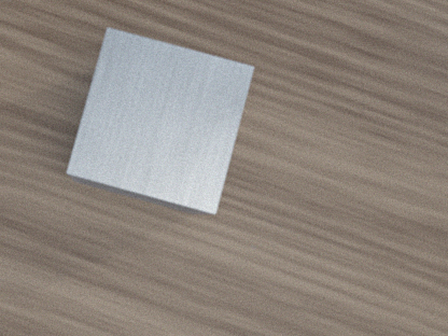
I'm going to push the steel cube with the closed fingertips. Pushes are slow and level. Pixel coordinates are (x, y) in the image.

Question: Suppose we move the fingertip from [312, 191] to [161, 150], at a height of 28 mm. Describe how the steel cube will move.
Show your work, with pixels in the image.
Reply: In the image, it goes mostly left.
The center of mass is at [154, 130].
The push's line passes below the center of mass.
Pushing left, below the center of mass, turns it clockwise.
Answer: It slides, and turns clockwise by about 35° (seen from above).
